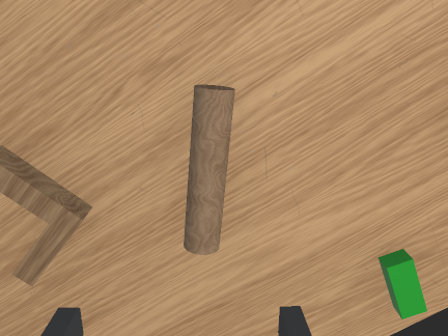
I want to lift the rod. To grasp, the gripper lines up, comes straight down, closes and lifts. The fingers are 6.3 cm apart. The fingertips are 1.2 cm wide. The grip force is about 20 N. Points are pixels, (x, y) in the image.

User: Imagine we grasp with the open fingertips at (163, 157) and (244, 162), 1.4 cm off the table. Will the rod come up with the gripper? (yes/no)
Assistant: yes
